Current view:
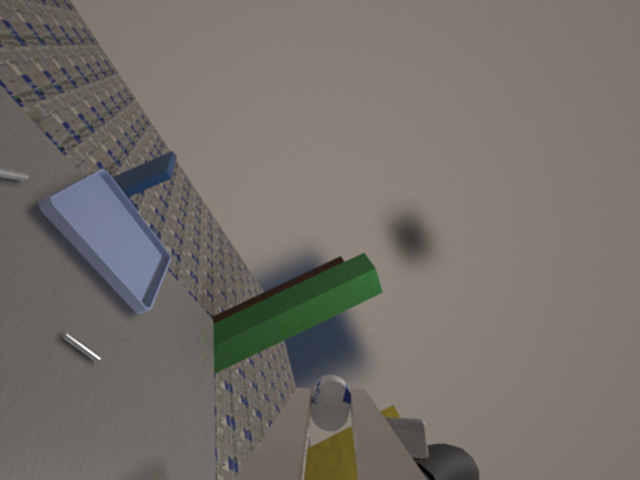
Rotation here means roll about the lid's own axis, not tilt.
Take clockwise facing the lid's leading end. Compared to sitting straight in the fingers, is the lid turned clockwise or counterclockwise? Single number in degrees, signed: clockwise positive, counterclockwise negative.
-16
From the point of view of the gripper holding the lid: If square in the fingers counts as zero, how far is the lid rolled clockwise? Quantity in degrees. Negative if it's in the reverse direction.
+16
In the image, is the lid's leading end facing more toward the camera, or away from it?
Away
